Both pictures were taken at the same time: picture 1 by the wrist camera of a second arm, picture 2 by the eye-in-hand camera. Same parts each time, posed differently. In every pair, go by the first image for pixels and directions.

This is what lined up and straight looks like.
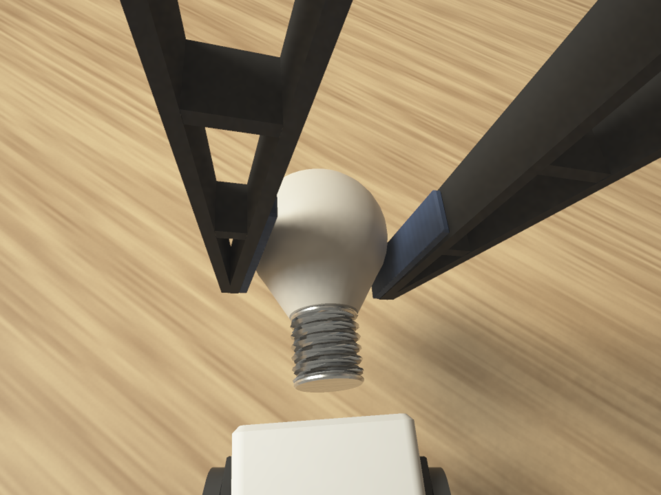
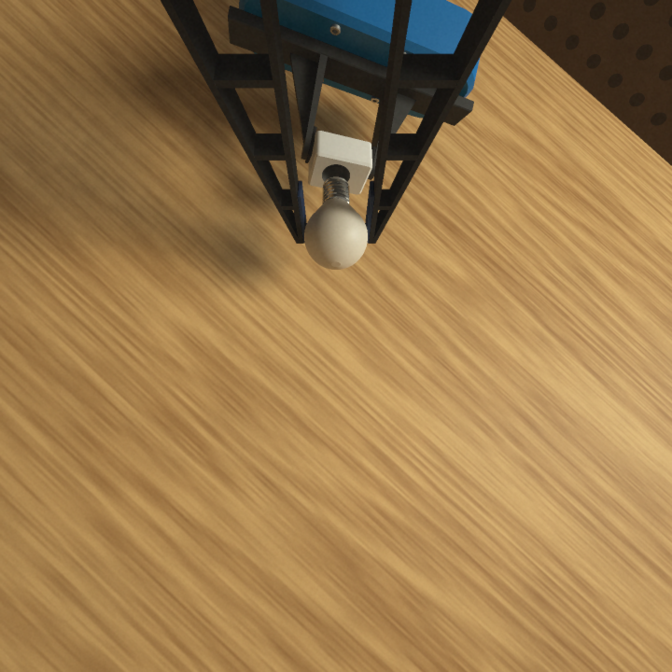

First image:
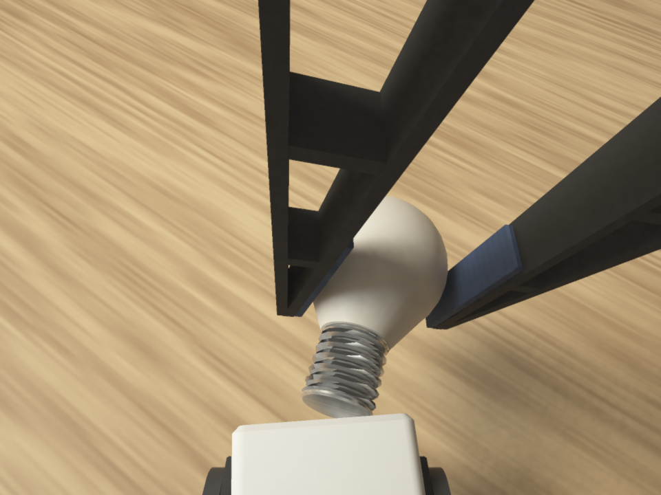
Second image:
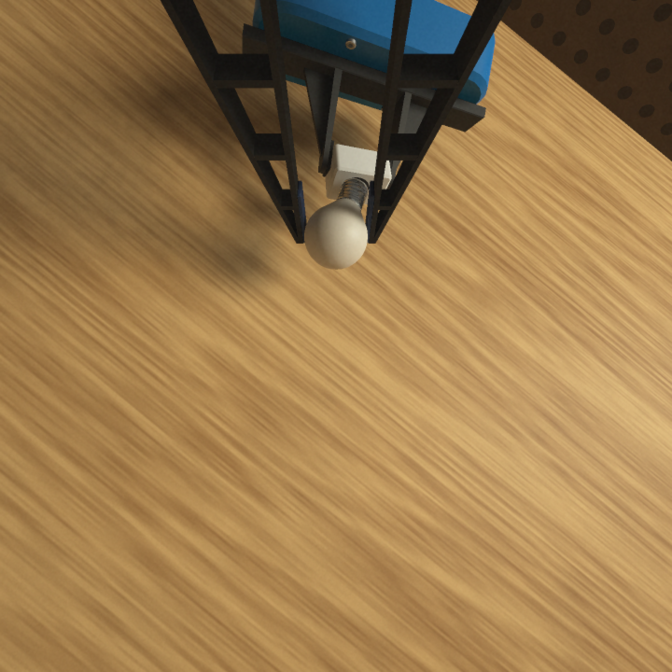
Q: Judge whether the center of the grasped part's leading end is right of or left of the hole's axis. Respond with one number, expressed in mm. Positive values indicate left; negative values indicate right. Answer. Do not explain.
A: -0.9

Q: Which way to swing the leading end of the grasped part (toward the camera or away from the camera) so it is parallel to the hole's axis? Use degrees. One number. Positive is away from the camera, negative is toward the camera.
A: 8
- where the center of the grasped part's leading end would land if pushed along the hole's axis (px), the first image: (336, 423)
